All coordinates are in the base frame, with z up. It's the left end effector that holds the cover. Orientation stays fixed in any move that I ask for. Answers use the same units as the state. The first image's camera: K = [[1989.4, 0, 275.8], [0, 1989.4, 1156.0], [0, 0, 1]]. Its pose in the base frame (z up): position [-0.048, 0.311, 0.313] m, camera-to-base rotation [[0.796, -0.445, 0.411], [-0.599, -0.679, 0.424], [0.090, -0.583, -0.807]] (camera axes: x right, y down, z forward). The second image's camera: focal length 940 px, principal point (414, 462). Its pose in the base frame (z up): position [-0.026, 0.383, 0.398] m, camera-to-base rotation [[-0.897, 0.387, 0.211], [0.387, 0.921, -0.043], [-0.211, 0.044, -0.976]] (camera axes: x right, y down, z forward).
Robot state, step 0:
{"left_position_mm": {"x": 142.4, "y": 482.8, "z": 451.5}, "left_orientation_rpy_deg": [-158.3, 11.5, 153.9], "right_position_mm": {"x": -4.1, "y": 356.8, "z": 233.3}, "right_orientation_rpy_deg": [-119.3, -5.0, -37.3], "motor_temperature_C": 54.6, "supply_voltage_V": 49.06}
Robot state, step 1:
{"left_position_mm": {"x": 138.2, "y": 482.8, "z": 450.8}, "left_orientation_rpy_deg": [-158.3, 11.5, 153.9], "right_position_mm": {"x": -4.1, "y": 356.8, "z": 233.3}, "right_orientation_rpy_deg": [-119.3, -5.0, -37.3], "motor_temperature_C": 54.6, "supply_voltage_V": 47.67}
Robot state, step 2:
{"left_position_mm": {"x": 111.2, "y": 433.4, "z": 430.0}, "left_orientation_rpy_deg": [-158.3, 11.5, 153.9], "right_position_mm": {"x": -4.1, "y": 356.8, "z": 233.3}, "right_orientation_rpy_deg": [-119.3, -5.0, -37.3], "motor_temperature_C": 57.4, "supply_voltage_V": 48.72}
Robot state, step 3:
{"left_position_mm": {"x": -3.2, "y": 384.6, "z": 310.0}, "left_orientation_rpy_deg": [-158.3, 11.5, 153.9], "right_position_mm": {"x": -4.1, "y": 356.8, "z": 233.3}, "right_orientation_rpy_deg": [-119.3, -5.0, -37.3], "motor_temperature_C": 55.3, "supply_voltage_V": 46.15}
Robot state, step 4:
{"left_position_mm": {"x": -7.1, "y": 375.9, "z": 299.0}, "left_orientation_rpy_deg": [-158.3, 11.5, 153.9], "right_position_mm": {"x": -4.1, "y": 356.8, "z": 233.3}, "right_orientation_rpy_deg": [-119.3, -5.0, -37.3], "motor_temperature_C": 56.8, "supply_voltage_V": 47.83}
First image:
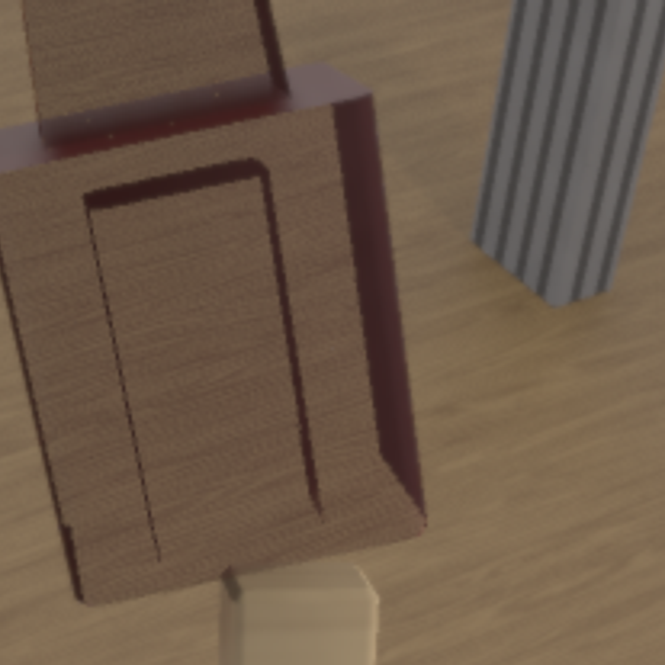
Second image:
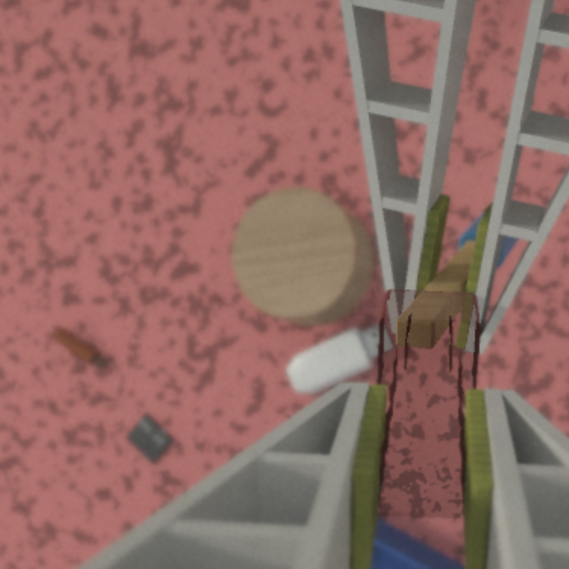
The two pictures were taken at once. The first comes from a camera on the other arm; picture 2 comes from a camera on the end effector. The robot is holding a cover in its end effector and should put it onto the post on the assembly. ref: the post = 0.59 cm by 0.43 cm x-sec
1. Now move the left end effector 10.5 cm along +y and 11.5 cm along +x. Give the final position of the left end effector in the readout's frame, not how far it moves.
{"x": 107.9, "y": 480.9, "z": 299.0}

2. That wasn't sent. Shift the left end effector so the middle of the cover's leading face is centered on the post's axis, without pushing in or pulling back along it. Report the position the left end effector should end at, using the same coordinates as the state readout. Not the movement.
{"x": -4.0, "y": 375.9, "z": 298.4}

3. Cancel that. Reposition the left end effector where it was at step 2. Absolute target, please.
{"x": 111.2, "y": 433.4, "z": 430.0}
